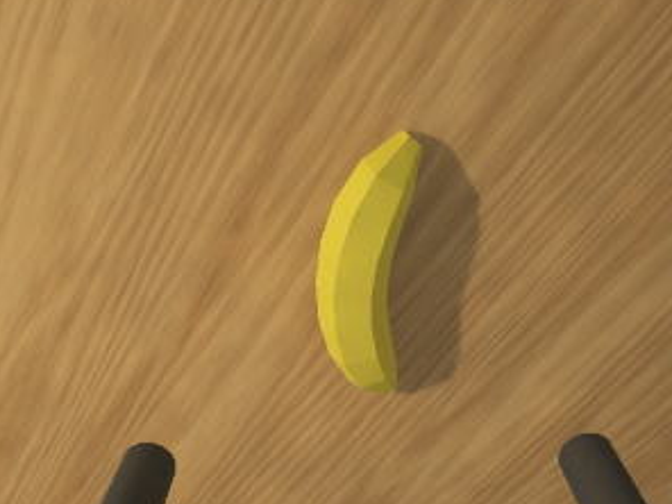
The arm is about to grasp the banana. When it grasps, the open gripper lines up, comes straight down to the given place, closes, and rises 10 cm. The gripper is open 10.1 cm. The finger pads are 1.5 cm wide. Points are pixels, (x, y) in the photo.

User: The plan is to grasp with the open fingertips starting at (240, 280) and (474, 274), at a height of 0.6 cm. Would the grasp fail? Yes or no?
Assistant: No
